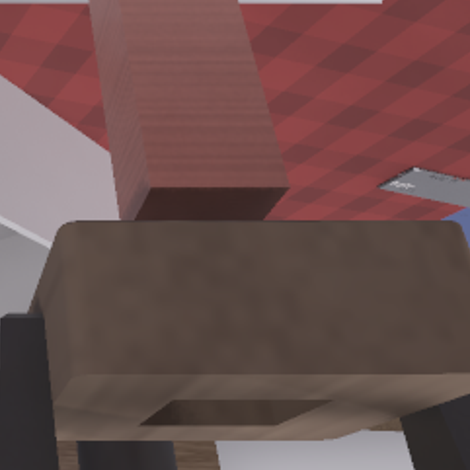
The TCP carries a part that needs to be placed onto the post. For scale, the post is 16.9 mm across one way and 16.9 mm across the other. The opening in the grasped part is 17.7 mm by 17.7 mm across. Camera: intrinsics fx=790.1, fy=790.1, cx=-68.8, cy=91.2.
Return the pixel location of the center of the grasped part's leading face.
(204, 283)
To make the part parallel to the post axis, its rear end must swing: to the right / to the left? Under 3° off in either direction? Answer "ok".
ok
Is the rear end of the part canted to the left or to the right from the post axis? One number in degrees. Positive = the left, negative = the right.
+0.6
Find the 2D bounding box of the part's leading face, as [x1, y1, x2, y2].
[20, 219, 468, 328]
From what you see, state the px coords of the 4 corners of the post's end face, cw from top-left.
(151, 187), (290, 187), (244, 242), (122, 242)
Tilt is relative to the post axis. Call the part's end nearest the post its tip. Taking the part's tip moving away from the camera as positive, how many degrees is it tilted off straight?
-2.0°
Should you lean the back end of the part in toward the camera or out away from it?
toward
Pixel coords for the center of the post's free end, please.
(200, 216)
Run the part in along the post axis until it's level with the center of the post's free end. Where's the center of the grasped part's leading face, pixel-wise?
(193, 229)
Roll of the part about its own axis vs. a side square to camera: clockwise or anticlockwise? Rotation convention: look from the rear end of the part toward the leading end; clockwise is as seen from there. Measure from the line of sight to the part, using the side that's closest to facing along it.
clockwise
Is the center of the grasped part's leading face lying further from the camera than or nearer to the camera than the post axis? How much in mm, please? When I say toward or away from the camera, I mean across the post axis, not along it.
3.7 mm further
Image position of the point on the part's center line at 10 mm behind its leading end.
(219, 364)
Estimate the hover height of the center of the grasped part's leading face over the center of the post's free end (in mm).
7.6
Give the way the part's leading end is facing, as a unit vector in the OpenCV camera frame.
[0.00, -0.85, 0.52]
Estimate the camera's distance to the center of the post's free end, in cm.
11.0 cm
